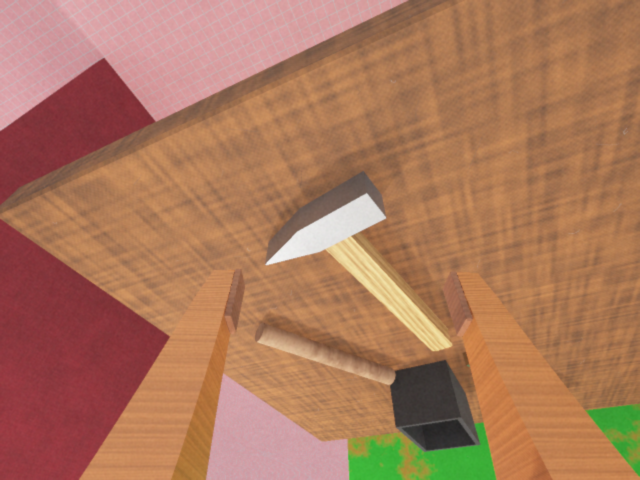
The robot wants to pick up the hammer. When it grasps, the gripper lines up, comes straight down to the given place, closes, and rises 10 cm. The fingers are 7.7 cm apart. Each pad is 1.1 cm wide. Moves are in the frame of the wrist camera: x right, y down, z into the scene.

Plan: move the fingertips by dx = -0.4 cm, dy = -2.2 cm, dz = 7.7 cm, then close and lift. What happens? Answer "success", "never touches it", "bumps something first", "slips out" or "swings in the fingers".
success

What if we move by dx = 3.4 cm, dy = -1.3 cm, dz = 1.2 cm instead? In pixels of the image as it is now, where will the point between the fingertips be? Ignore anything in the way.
(424, 243)

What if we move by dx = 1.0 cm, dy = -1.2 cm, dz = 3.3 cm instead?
(360, 246)

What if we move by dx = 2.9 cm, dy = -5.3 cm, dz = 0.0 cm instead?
(421, 138)

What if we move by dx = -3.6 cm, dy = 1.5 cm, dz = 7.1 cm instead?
(275, 290)
